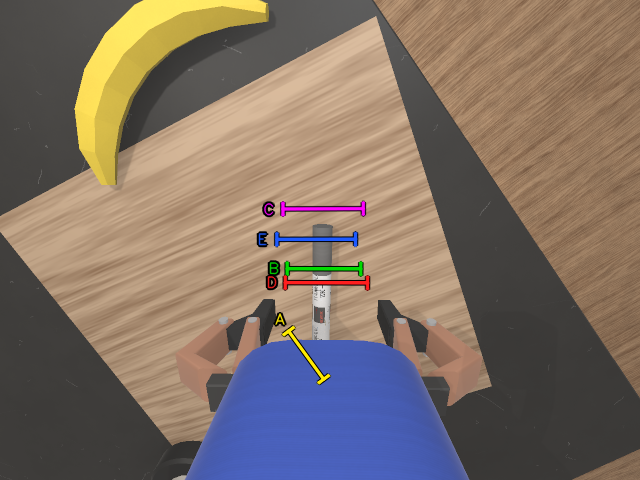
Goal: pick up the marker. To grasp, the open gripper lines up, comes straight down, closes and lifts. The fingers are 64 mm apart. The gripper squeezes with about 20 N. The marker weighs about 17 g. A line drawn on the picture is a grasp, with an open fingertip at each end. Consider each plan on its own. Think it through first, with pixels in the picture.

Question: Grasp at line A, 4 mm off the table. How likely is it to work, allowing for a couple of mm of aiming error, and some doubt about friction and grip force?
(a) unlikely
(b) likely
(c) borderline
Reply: Open fingertips: (288, 331) and (323, 379)
Way in: clear.
The fingers overlap it by 12 mm from their tips.
They meet a corner or a slope.
That's too steep for friction to hold.
Answer: a

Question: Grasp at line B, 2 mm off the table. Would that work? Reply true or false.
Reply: Open fingertips: (287, 268) and (360, 268)
Way in: clear.
The fingers overlap it by 14 mm from their tips.
Width at the pads: 16 mm
Once gripped, the pads press on it head-on.
Weight: about 17 g
Center of mass: (321, 303), 30 mm horizontally from the middle of where it's gripped
The pads can hold that.
Answer: true

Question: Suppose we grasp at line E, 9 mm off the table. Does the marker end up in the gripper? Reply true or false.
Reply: Open fingertips: (276, 239) and (355, 239)
Way in: clear.
The fingers overlap it by 8 mm from their tips.
Width at the pads: 16 mm
Once gripped, the pads press on it about 5° from head-on.
Weight: about 17 g
Center of mass: (321, 303), 59 mm horizontally from the middle of where it's gripped
The pads can hold that.
Answer: true
